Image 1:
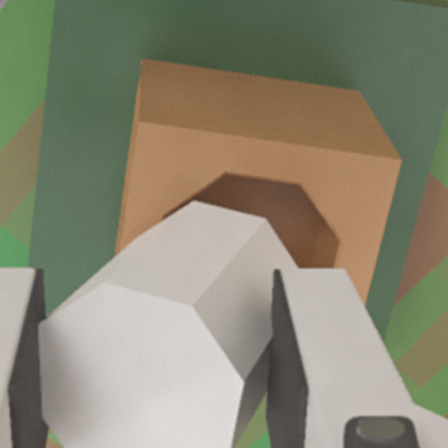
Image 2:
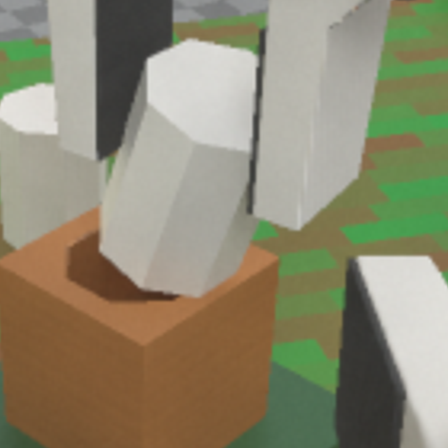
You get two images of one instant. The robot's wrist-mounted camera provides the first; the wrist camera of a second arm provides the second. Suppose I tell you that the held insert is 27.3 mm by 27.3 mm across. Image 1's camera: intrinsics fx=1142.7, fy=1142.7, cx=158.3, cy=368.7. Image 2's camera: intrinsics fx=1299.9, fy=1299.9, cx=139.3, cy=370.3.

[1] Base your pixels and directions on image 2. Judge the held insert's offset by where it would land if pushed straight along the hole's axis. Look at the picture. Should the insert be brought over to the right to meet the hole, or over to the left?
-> left
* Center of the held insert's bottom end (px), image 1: [214, 292]
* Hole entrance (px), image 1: [246, 263]
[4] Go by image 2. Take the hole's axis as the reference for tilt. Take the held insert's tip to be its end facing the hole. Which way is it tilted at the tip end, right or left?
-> left
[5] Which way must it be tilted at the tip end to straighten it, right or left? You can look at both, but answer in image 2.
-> right
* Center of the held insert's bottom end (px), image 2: [168, 240]
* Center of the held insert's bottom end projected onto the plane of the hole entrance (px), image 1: [213, 280]
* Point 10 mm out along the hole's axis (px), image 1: [251, 289]
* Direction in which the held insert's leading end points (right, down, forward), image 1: [0.32, -0.39, 0.86]
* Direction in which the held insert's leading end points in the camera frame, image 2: [-0.24, 0.60, 0.76]
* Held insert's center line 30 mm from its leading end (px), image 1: [152, 368]
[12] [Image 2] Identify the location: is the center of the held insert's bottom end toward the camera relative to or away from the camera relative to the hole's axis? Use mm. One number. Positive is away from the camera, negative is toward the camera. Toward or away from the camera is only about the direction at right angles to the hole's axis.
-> -1
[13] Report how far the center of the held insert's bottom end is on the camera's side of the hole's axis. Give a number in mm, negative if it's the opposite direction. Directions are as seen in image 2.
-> 1
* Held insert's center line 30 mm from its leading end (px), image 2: [211, 126]
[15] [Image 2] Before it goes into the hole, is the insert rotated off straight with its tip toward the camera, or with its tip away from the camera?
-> It's rotated with its tip away from the camera.
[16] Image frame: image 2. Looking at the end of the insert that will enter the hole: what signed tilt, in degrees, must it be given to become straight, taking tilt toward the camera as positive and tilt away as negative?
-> 13°
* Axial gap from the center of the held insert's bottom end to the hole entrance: 5 mm
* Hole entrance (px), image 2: [137, 259]
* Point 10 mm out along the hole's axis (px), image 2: [138, 216]
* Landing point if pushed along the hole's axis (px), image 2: [167, 261]
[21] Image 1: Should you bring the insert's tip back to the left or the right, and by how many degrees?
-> The left, 18°
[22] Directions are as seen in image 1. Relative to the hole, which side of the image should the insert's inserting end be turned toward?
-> Left
